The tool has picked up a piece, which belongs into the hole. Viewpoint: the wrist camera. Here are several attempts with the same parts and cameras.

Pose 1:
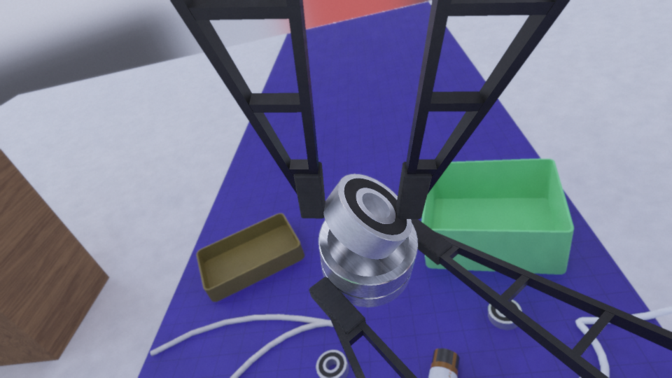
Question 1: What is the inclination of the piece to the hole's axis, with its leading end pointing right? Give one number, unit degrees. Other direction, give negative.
-30
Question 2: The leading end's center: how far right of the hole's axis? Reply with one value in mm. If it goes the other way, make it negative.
-3
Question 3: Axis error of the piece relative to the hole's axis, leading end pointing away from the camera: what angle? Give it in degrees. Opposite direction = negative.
-15
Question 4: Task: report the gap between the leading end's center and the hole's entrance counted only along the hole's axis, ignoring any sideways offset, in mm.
10

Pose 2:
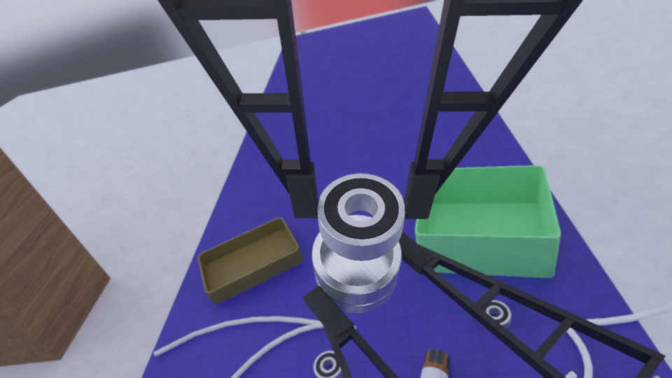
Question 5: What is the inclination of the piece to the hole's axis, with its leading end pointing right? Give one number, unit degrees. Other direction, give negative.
0
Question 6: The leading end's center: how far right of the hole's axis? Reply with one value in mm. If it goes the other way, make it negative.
1
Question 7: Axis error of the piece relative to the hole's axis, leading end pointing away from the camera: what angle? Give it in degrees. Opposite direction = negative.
0
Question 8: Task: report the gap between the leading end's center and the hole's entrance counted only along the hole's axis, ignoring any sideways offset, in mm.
28

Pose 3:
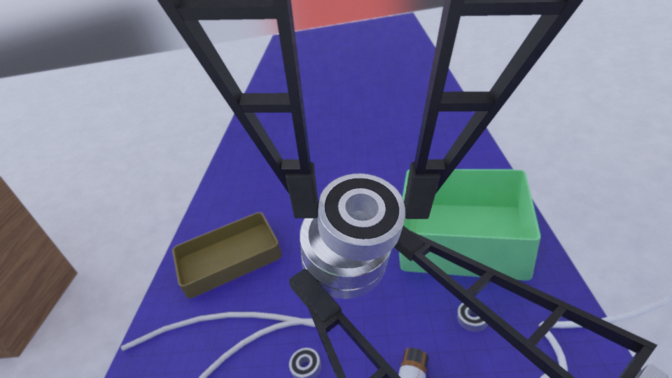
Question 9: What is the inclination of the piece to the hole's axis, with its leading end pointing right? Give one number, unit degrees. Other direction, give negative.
0
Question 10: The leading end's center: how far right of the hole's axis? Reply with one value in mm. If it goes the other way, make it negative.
5
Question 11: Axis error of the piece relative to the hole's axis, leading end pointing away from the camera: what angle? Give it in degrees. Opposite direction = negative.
0
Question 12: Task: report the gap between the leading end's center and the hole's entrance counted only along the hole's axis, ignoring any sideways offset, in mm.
16

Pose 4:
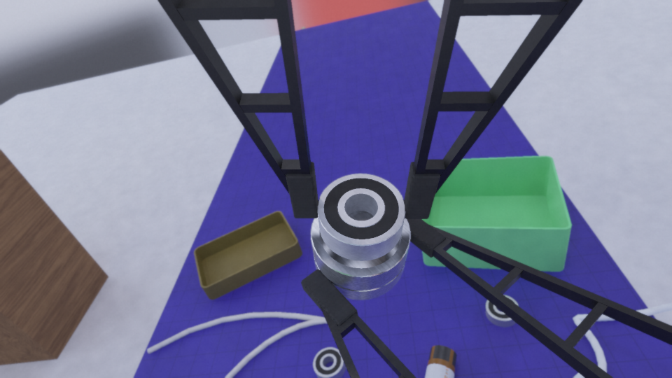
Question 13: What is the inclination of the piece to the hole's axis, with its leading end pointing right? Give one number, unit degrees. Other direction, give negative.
0
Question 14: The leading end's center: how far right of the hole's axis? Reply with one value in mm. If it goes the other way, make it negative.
0
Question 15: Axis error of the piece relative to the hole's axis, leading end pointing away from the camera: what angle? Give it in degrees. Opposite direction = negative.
0
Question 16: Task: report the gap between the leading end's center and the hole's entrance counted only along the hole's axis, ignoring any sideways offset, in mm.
6

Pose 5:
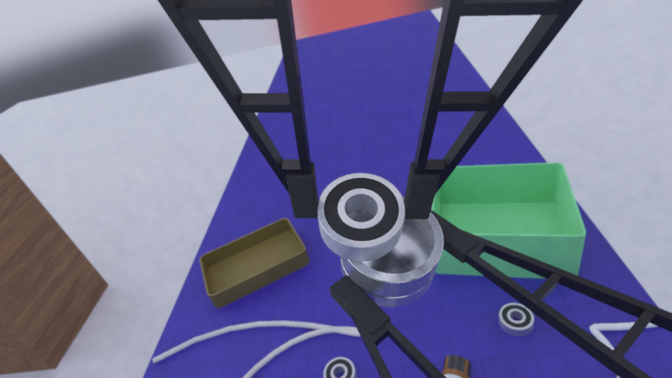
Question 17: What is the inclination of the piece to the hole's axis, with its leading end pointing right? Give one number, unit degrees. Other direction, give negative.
0
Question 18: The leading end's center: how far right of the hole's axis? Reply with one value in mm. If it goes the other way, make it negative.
-13
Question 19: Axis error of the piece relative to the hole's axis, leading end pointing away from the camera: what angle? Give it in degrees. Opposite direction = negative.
4
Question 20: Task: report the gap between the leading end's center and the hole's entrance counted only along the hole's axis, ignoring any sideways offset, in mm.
2

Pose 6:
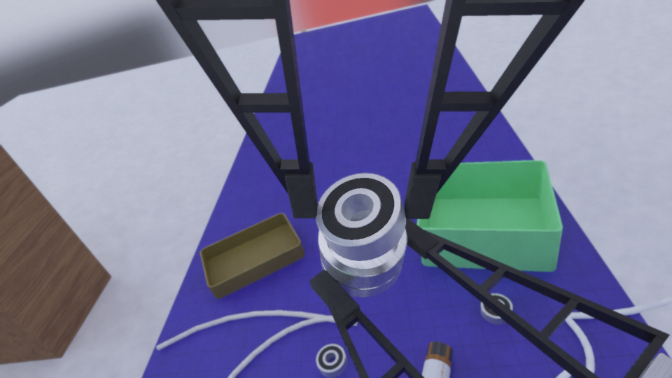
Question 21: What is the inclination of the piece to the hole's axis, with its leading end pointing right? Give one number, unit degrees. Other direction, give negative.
15
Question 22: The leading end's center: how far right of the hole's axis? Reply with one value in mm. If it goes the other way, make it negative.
1
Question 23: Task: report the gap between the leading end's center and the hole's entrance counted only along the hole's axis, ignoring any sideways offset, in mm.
25
